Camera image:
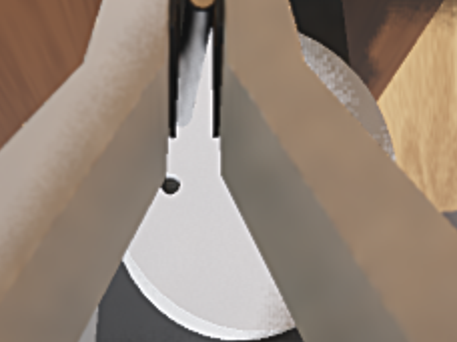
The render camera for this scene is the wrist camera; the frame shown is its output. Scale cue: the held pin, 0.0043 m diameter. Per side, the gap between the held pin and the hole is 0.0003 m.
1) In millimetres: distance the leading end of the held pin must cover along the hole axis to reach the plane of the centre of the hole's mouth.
Hard to tell from nearly end-on: probably 34 to 53 mm. A look from the side would settle it.
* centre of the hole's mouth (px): [170, 184]
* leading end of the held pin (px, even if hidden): [180, 116]
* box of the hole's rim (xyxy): [160, 173, 180, 194]
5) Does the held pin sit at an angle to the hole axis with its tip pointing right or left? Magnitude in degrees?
0.0°
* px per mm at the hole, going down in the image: 4.4
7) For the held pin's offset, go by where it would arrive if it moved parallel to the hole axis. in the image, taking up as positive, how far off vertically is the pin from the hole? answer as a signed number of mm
+2 mm
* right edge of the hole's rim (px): [180, 184]
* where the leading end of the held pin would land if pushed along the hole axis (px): [170, 173]
